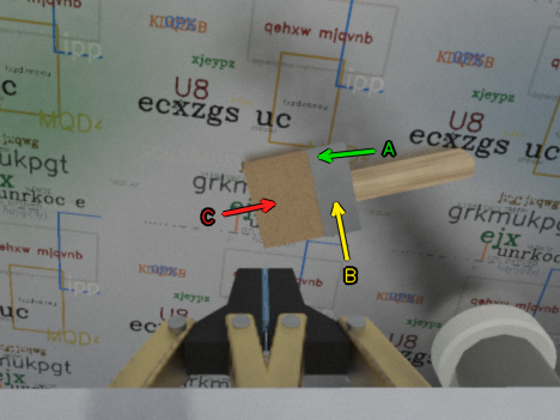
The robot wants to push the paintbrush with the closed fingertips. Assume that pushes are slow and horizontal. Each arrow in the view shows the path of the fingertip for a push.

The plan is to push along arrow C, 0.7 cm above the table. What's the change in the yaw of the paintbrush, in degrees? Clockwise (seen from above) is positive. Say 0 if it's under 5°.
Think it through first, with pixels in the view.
The push goes from (224, 214) to (272, 203).
In the view, it goes mostly right.
The center of mass is at (336, 189).
The push's line passes through the center of mass.
Pushing right, through the center of mass, slides it with almost no turn.
Answer: 0
